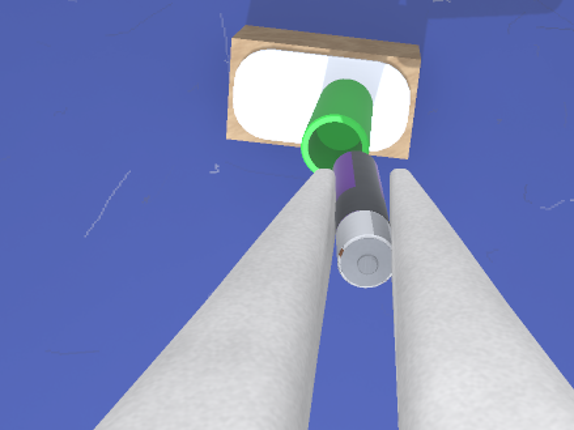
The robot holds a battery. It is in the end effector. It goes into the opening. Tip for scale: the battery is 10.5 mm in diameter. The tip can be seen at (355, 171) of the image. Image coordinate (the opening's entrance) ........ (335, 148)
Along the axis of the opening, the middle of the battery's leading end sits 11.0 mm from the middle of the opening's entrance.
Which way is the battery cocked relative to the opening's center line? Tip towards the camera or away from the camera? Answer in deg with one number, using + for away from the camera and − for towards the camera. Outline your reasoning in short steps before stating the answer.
If it were straight, the battery would be seen about 18° from end-on
It's seen about 21° from end-on
Its rear end leans 21 - 18 = 3° away from the camera, so its tip points towards the camera
=> -3
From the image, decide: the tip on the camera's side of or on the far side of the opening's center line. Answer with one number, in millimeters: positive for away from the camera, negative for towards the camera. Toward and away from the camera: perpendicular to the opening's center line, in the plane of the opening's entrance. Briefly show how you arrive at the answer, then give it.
Tip at (355, 171), opening at (335, 148)
Gap along the axis ≈ 11.0 mm
Pushed straight in, it lands at (357, 158)
Its miss has a component of 5.4 px away from the camera
Scale that way ≈ 3.94 px/mm
Offset = 5.4 / 3.94 = 1.4 mm
=> 1.4
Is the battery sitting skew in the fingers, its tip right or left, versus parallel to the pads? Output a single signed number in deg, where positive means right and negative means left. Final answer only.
-4
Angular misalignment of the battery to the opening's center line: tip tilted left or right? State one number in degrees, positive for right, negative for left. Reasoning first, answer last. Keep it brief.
Tip at (355, 171)
30 mm back along its center line: (362, 227)
If it were straight, that would be at (348, 219)
The difference has a component of 15.6 px right
At about 5.23 px/mm, that's 15.6 / 5.23 = 3.0 mm
Its rear end leans asin(3.0 / 30) = 6° that way, so its tip points left
=> -6
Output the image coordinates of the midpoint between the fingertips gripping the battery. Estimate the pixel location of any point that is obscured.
(362, 201)
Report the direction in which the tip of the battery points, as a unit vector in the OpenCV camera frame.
[-0.08, -0.36, 0.93]
